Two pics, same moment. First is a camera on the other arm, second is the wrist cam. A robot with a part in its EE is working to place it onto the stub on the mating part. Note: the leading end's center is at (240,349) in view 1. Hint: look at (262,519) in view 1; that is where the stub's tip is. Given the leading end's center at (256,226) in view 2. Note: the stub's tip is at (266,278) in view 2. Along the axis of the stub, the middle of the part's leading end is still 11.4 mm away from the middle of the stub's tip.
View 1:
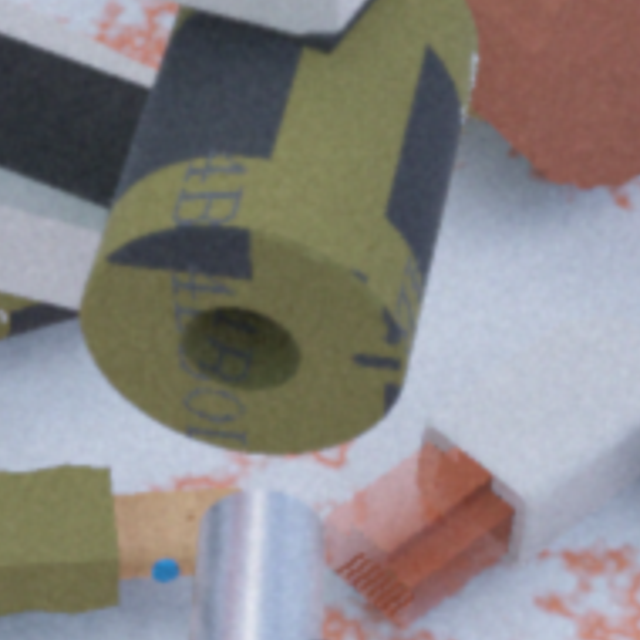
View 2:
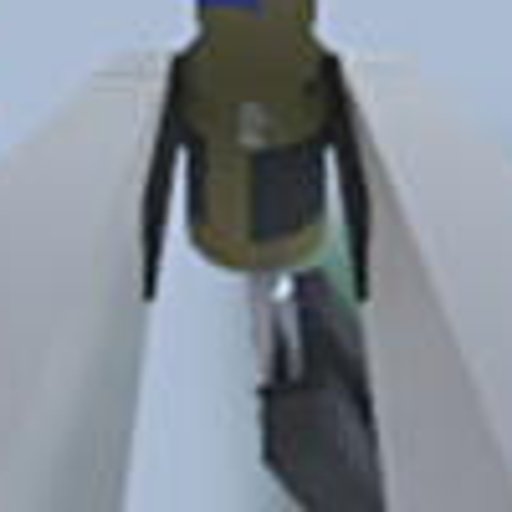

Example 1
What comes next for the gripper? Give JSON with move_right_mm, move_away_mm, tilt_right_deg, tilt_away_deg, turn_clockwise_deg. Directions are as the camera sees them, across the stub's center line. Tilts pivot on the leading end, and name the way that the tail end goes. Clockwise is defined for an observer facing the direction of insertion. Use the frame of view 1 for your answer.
{"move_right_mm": 1.6, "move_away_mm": -0.2, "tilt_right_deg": -9, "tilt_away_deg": 7, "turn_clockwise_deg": 0}
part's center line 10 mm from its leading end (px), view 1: (282,202)
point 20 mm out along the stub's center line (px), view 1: (281,232)
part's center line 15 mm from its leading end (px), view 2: (256,117)
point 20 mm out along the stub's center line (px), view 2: (248,163)
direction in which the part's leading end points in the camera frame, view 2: [0.00, 0.89, 0.46]
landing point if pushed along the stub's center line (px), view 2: (266,289)
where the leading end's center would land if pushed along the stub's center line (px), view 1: (227,520)
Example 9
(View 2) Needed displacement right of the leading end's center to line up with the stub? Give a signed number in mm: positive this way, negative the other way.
+0.3
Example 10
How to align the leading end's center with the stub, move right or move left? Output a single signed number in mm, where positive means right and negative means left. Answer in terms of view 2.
+0.3
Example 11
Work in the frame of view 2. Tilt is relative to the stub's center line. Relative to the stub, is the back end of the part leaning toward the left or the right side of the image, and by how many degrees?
Toward the right side, 7 degrees
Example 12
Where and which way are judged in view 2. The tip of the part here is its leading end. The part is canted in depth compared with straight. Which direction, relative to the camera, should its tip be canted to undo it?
Away from the camera
